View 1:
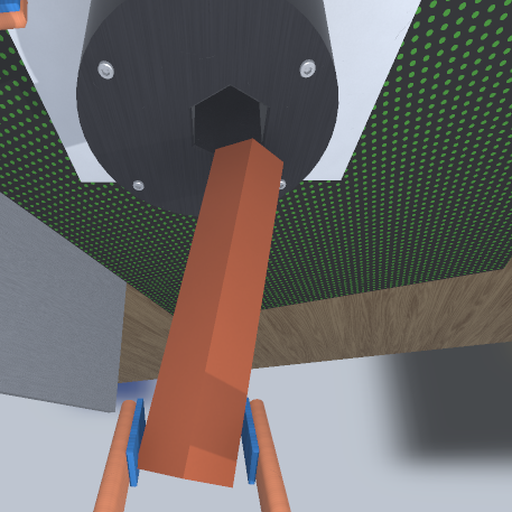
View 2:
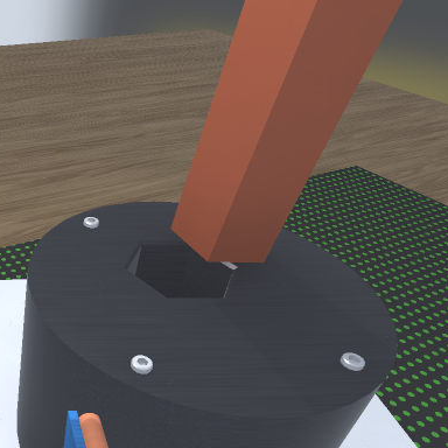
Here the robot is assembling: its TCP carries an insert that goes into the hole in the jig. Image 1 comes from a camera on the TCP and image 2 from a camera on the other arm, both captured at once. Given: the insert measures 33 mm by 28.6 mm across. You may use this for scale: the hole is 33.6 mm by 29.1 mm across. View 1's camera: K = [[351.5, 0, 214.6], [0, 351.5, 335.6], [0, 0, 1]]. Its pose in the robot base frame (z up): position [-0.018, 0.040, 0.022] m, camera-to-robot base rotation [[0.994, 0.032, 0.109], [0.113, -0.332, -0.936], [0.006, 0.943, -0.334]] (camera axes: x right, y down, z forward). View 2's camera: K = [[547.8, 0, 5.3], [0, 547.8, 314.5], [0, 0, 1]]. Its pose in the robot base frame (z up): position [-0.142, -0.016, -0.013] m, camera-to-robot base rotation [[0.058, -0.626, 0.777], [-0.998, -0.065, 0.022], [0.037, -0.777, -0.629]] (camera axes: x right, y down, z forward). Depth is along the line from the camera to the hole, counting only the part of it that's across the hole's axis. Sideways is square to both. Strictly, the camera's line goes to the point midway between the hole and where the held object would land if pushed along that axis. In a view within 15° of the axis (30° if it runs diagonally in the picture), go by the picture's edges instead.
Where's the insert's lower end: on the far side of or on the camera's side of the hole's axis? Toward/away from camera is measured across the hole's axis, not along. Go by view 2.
Far side
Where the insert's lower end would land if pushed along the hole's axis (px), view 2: (216, 252)
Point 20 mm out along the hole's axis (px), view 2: (198, 208)
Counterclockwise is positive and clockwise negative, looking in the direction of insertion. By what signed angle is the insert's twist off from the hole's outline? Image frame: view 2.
-3°
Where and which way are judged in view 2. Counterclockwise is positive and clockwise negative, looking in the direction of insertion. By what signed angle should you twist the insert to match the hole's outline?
+3°
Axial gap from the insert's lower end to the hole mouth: 8 mm
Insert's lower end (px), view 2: (223, 229)
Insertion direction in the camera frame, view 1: [-0.01, -0.94, 0.33]
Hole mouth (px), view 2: (181, 267)
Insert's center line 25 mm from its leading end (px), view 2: (252, 160)
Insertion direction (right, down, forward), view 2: [-0.04, 0.78, 0.63]
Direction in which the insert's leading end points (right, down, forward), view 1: [0.18, -0.92, 0.35]
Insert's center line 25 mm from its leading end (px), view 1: (237, 217)
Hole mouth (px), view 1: (228, 128)
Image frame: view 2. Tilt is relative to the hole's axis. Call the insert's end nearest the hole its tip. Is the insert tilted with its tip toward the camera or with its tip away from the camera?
It's tilted 11° with its tip away from the camera.
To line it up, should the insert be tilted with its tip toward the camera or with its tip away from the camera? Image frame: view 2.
Tilt it 11° with its tip toward the camera.
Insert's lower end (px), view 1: (246, 171)
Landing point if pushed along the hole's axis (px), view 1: (246, 156)
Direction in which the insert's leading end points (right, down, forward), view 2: [-0.02, 0.64, 0.77]
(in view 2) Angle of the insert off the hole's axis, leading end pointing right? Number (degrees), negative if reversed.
-4
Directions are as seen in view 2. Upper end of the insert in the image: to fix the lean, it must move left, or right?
left
